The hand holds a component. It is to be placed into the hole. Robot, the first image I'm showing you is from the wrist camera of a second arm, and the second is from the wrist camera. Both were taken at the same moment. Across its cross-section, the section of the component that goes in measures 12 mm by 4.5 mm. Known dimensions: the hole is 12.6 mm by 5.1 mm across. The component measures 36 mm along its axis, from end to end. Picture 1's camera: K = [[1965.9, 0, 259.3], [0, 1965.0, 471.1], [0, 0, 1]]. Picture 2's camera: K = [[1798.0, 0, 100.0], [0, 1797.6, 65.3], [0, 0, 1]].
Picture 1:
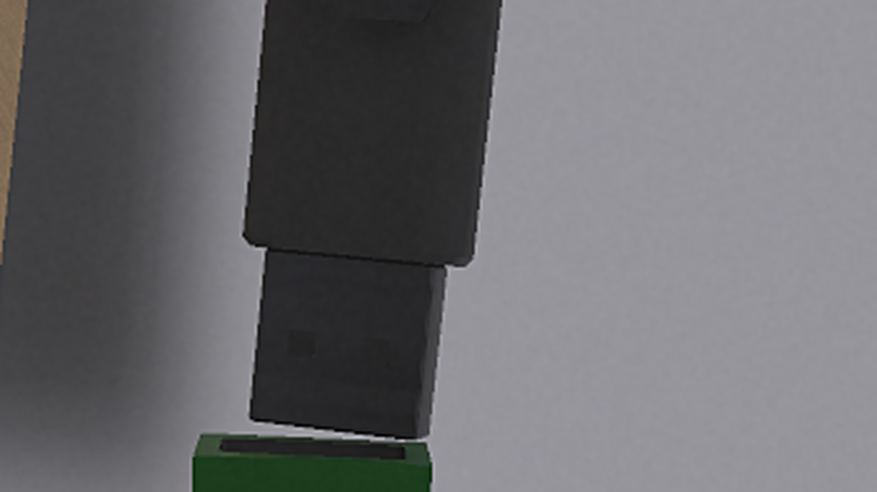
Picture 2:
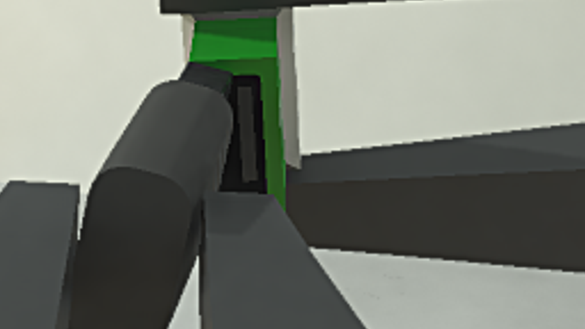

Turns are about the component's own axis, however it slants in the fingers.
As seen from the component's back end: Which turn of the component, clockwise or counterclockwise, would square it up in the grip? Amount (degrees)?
Counterclockwise, 9°
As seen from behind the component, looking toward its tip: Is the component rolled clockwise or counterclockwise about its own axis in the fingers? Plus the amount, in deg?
Clockwise, 9°
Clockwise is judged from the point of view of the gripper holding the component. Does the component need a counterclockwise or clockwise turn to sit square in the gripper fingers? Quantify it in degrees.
Counterclockwise, 9°
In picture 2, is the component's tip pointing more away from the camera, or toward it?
Away
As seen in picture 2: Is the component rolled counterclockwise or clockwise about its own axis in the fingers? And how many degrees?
Clockwise, 9°
